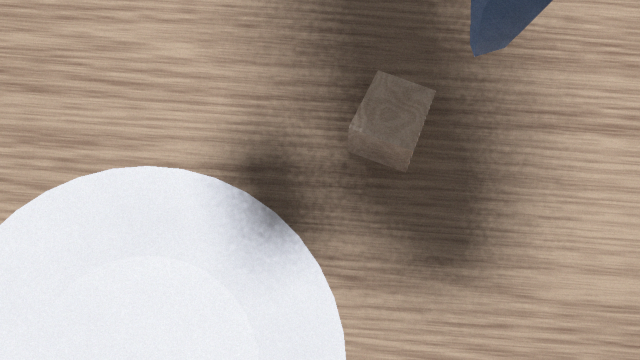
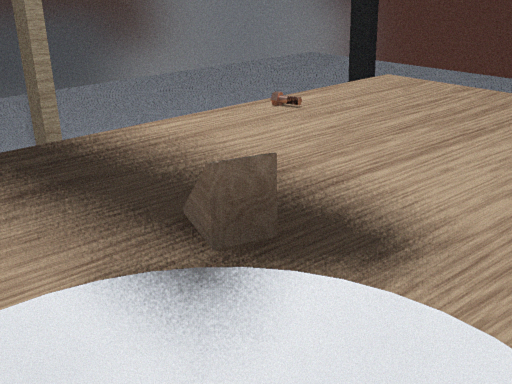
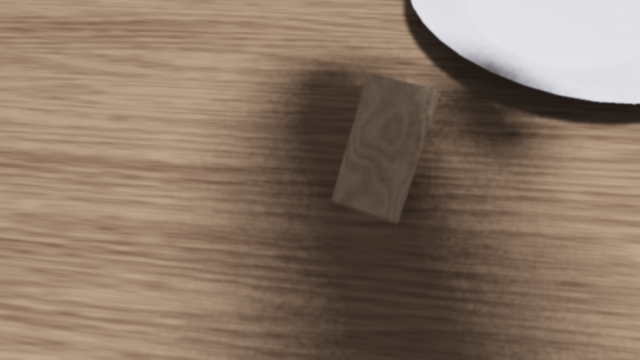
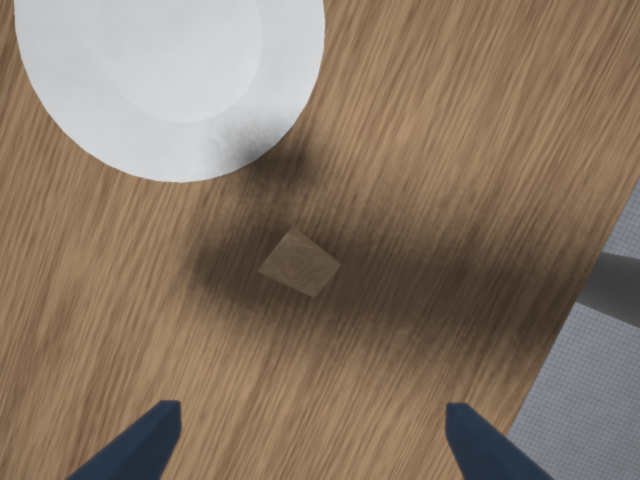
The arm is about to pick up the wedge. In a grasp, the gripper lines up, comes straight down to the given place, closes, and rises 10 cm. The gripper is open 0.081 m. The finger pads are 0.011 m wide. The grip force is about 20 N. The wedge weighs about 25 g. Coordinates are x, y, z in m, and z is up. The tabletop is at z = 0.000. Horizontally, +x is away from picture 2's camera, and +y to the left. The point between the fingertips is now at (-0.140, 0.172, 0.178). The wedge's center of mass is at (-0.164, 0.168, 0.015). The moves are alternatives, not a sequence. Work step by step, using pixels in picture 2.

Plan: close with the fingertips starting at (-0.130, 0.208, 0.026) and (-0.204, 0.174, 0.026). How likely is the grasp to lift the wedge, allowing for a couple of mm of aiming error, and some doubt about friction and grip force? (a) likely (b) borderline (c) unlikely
Open fingertips: (161, 162) and (213, 213)
Their height above the table: 0.026 m
Way in: clear.
The fingers overlap it by 0.017 m from their tips.
They meet a corner or a slope.
That's too steep for friction to hold.
Answer: c

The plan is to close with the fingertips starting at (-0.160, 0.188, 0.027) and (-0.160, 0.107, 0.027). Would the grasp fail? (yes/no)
Open fingertips: (191, 179) and (351, 176)
Their height above the table: 0.027 m
Way in: clear.
The fingers overlap it by 0.011 m from their tips.
They meet a corner or a slope.
That's too steep for friction to hold.
Answer: yes
